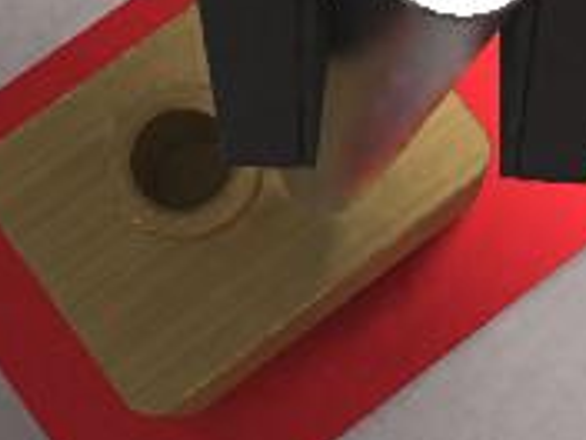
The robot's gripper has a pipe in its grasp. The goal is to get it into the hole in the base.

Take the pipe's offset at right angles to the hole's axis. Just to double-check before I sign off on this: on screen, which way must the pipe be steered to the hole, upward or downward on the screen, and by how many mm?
Upward, 2 mm
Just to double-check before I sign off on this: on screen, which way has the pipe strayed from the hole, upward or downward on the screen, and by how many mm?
Downward, 2 mm
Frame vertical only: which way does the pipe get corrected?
Toward the top
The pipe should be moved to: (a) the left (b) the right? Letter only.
a
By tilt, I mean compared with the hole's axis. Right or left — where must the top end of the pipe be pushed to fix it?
It must be pushed to the left.
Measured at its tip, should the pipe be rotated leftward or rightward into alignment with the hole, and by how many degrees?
Rightward, 7°
